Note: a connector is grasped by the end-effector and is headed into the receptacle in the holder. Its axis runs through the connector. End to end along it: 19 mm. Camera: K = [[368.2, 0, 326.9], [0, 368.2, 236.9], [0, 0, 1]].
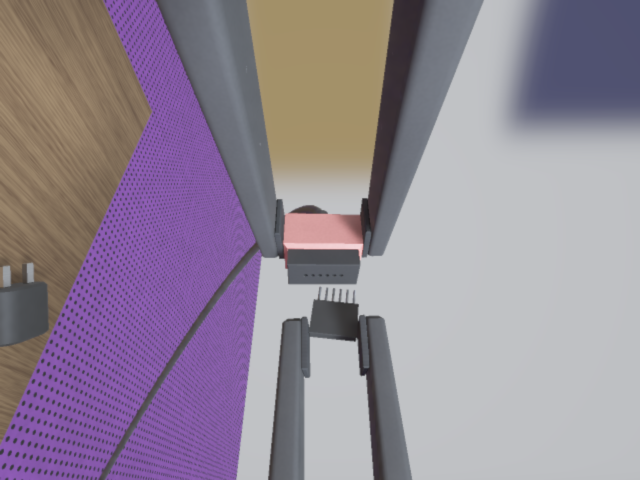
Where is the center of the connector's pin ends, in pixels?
(337, 289)
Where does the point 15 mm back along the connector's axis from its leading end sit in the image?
(333, 326)
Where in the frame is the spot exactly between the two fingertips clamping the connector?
(333, 322)
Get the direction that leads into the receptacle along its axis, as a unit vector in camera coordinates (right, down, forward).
[-0.03, -0.77, 0.64]
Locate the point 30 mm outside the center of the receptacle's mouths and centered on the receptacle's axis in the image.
(325, 357)
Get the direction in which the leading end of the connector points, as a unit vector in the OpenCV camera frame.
[0.11, -0.76, 0.64]
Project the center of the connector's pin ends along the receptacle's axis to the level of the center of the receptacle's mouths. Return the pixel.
(337, 286)
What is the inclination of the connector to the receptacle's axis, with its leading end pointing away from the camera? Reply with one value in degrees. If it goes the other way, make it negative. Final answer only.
1
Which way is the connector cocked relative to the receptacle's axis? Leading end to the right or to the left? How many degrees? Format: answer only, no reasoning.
right, 8°
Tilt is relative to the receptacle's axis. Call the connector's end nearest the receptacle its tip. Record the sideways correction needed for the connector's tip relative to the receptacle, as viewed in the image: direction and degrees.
Left, 8°
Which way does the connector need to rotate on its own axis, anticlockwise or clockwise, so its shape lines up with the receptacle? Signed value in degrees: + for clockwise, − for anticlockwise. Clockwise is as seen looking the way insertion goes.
2
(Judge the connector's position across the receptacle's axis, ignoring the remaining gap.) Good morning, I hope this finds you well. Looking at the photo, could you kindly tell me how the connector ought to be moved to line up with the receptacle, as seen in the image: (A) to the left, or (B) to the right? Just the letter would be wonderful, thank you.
A
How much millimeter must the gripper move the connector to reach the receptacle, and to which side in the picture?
5.0 mm to the left
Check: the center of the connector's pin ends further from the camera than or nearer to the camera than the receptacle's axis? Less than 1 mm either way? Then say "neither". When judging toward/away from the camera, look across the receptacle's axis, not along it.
further
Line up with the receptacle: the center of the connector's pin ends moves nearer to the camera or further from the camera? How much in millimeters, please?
nearer, 7.7 mm
